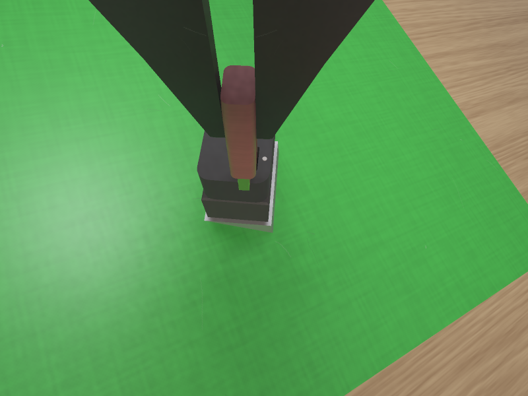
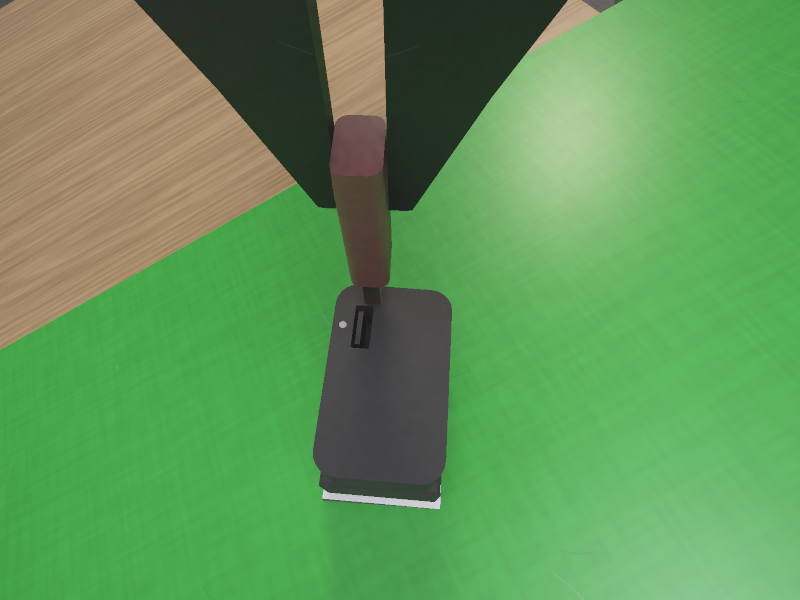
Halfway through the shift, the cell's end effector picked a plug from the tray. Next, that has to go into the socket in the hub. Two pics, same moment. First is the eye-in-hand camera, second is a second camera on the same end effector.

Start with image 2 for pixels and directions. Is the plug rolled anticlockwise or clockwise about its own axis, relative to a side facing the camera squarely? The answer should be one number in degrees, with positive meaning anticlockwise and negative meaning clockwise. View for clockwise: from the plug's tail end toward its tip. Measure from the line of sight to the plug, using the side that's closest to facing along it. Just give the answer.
-9
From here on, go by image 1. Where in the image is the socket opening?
[252, 158]
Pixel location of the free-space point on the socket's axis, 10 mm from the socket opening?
[252, 145]
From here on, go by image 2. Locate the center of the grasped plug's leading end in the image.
[374, 284]
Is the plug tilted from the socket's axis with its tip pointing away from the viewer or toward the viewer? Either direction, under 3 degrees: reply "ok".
ok
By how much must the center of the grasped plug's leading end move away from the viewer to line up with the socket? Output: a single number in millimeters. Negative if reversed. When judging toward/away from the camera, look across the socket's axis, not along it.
-11
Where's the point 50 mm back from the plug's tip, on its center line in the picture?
[359, 155]
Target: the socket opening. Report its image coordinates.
[362, 326]
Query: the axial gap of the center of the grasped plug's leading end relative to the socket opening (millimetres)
2 mm
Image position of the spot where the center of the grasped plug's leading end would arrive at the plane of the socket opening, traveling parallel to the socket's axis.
[374, 288]
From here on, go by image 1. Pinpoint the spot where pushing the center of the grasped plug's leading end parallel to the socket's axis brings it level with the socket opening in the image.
[245, 180]
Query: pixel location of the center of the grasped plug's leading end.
[245, 177]
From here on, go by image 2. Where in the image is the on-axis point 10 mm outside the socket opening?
[359, 311]
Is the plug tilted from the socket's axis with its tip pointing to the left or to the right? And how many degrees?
right, 1 degree
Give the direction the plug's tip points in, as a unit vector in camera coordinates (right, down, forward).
[0.01, 0.45, 0.90]
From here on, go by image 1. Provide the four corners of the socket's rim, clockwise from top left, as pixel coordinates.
[248, 146], [259, 147], [257, 170], [245, 169]
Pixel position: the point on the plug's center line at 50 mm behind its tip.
[239, 91]
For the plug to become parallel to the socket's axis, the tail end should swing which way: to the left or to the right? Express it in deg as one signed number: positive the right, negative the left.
-1
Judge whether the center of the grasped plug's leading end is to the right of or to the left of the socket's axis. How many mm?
left, 4 mm
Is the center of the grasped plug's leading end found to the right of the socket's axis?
no
